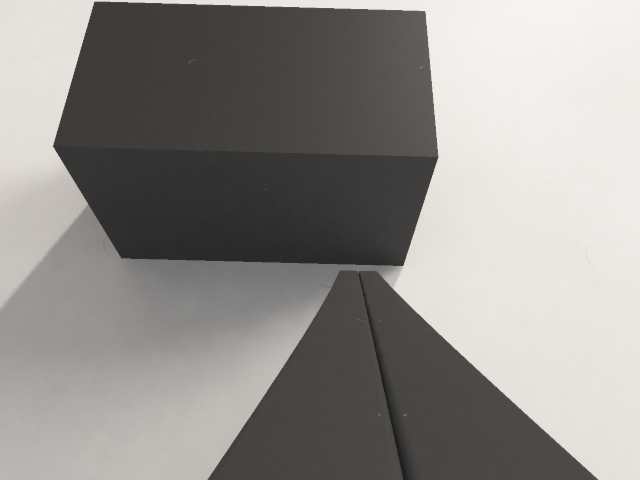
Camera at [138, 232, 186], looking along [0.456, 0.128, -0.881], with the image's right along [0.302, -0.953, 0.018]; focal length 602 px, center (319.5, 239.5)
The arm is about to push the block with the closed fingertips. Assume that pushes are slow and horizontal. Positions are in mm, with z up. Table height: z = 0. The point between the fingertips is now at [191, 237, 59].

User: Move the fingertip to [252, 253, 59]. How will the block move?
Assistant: It slides, and turns counterclockwise by about 25° (seen from above).

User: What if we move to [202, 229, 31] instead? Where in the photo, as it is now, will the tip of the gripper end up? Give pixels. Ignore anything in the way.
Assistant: [388, 317]

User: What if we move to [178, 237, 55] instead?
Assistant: [339, 361]

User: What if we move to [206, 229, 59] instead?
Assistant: [406, 258]

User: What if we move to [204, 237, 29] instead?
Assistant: [360, 305]

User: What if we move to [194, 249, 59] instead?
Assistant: [312, 279]

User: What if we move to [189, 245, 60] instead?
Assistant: [322, 298]

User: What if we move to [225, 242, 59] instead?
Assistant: [375, 179]
